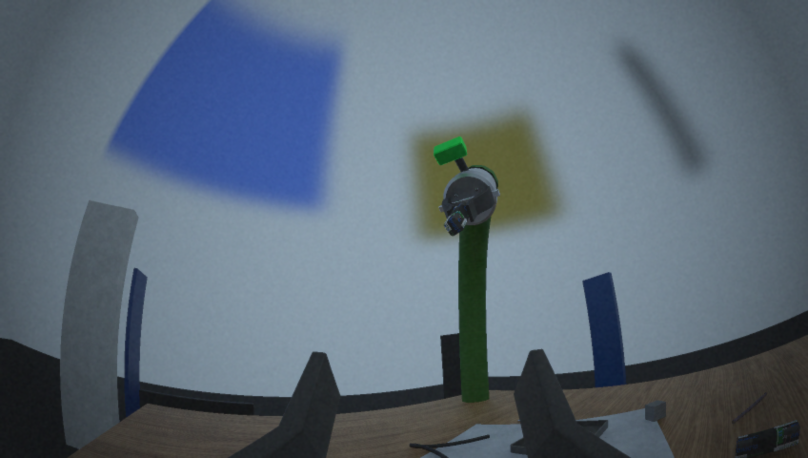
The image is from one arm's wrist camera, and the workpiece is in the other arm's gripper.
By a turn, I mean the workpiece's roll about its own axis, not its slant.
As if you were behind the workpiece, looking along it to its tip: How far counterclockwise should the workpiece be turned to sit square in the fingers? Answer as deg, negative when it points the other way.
18

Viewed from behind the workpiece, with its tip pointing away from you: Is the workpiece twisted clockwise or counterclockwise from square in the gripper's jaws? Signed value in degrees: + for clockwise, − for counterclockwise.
18

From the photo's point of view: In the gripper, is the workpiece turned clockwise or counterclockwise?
Counterclockwise

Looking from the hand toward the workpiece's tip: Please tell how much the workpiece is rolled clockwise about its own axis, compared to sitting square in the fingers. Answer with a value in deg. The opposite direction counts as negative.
18
